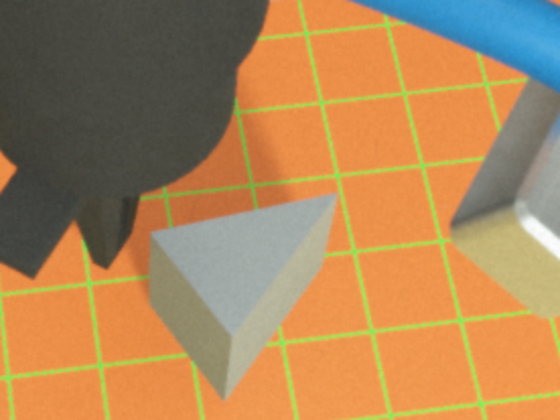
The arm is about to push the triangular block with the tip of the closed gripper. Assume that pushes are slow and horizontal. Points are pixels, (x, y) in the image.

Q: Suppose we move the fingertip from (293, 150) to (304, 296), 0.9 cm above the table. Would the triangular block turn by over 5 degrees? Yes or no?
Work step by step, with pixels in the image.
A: In the image, it goes mostly down.
The center of mass is at (236, 289). Projected to the push's height, it's at (233, 310).
The push's line passes right of the center of mass.
Pushing down, right of the center of mass, turns it clockwise.
Answer: Yes
